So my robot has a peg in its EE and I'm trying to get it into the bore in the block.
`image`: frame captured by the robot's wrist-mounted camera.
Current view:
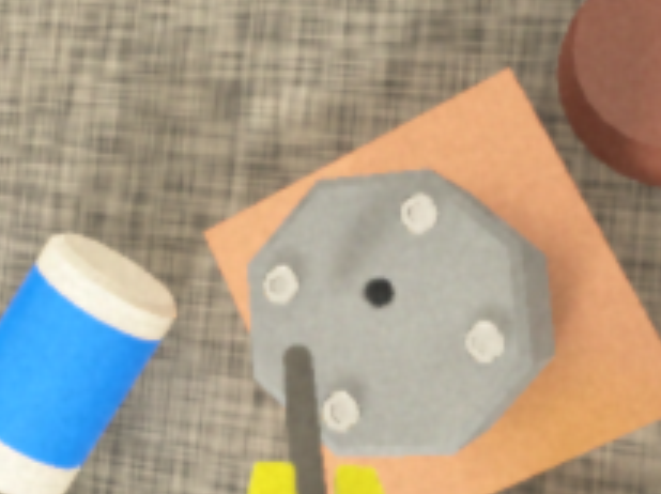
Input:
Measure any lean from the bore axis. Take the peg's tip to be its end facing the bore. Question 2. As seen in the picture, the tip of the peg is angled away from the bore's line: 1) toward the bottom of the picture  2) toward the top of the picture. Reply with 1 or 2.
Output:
2

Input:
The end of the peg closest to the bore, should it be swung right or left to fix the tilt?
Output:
It should be swung right.

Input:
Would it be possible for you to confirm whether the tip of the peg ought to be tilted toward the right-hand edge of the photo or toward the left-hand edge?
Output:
It ought to be tilted toward the right-hand edge.

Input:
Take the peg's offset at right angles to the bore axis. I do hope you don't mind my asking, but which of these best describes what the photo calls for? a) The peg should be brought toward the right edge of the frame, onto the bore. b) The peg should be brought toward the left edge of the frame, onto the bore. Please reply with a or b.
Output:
a

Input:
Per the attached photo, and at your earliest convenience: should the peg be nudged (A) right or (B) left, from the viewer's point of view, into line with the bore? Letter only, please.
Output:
A

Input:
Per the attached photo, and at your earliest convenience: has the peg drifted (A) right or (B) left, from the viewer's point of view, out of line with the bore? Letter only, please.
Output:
B

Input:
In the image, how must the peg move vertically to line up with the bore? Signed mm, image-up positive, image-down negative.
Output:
+10 mm

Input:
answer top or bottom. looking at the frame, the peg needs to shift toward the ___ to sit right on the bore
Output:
top

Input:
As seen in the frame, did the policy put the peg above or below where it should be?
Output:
Below
